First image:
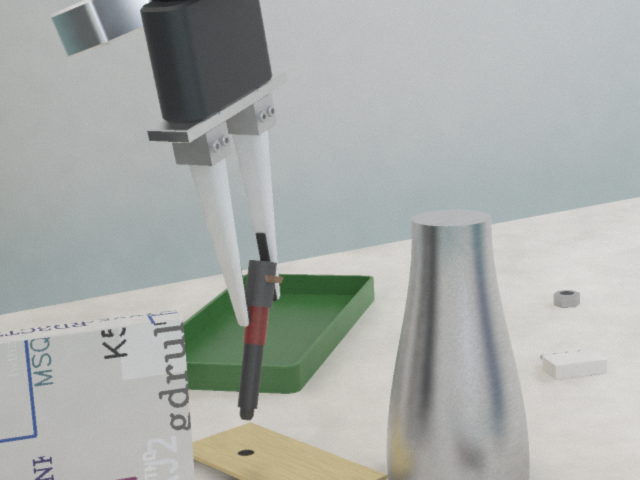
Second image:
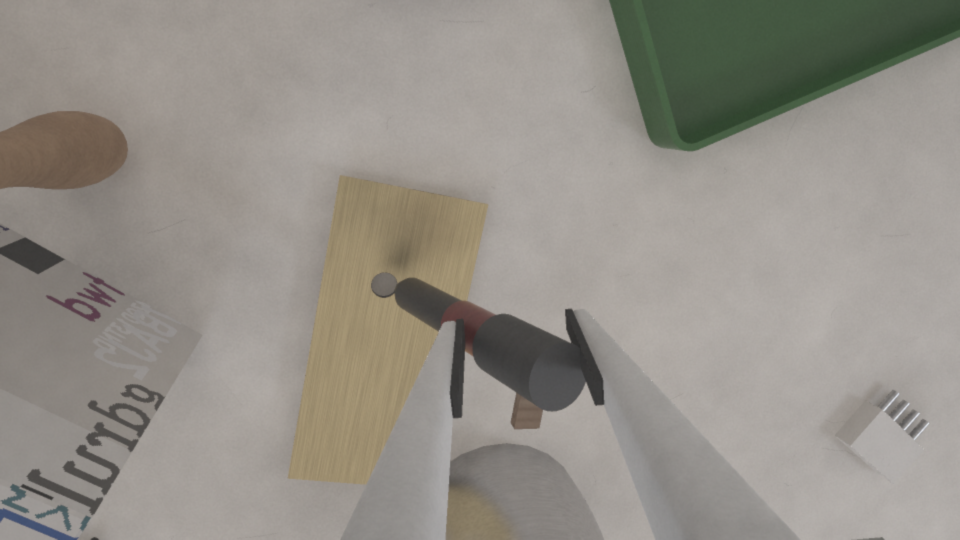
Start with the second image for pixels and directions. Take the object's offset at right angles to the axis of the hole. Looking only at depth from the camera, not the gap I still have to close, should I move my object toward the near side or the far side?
Toward the far side.
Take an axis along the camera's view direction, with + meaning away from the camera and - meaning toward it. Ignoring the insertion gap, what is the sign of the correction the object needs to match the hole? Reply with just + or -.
+
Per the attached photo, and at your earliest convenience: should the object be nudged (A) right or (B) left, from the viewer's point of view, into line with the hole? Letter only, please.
B
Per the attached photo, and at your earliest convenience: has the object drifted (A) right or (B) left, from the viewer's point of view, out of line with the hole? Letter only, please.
A
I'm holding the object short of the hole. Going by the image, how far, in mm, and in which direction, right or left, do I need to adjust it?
5.2 mm, left
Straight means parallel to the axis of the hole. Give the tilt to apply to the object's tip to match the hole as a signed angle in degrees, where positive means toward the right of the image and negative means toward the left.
+17°
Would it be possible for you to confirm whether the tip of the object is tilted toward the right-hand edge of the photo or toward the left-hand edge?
It is tilted toward the left-hand edge.
